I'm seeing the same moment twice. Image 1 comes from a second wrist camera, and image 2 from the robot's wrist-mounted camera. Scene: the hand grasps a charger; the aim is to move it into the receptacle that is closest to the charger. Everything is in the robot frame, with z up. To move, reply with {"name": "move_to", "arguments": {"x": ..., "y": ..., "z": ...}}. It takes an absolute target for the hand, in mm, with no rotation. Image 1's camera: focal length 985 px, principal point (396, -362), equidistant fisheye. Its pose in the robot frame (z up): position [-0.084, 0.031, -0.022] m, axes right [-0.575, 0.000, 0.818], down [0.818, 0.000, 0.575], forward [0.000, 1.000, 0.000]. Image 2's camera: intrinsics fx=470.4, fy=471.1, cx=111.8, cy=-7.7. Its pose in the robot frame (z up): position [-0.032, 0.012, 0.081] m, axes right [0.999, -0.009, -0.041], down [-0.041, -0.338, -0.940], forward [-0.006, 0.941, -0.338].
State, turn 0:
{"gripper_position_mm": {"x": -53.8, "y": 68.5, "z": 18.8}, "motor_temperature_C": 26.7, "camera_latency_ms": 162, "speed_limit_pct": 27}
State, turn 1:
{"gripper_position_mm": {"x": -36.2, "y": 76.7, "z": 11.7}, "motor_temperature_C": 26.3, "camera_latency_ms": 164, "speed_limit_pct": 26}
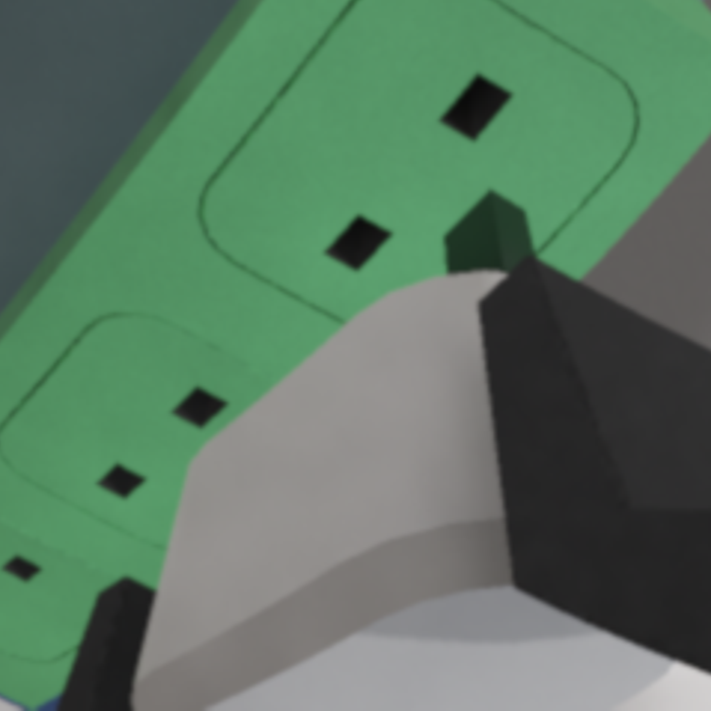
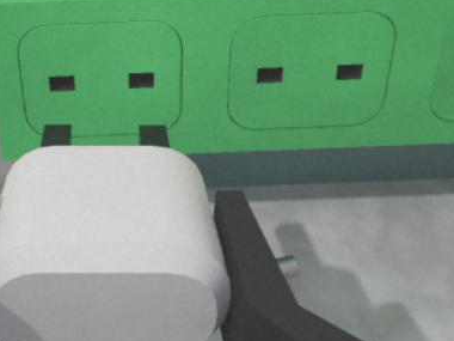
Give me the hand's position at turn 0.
{"x": -53.8, "y": 68.5, "z": 18.8}
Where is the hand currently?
{"x": -36.2, "y": 76.7, "z": 11.7}
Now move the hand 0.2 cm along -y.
{"name": "move_to", "arguments": {"x": -36.2, "y": 74.7, "z": 11.7}}
